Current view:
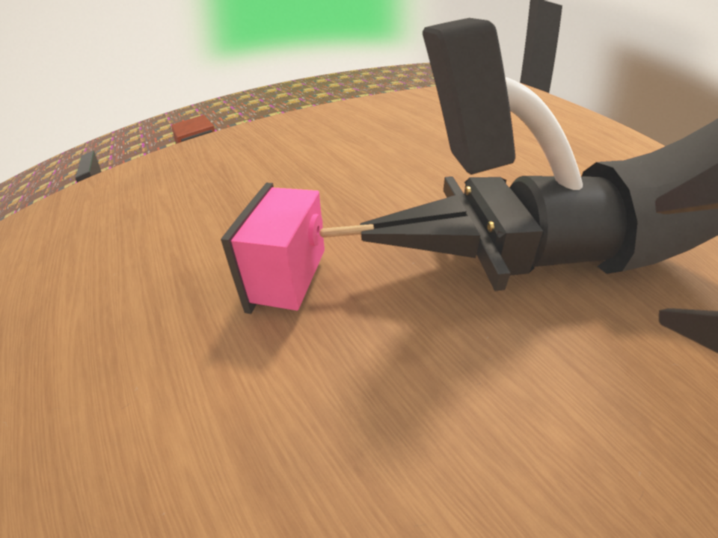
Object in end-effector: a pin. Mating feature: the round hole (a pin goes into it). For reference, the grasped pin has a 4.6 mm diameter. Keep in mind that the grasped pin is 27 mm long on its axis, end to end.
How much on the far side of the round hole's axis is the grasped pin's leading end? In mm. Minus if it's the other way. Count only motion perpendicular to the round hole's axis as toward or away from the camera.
-1.8
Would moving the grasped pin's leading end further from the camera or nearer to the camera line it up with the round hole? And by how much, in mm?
further, 1.8 mm
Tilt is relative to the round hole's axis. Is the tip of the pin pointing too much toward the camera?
Yes
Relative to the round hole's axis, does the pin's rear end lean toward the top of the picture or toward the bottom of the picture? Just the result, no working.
up
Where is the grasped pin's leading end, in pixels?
(319, 233)
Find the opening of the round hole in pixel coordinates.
(318, 230)
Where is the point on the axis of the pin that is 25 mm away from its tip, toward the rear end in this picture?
(369, 229)
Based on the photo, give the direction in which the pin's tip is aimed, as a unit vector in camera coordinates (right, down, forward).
[-0.99, 0.09, -0.06]
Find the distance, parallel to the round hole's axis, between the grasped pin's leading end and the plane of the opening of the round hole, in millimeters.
1.4 mm
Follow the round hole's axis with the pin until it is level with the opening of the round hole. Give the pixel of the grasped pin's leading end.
(316, 233)
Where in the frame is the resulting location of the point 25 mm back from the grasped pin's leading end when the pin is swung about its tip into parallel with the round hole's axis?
(369, 238)
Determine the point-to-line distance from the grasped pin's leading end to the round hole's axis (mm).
2.4 mm
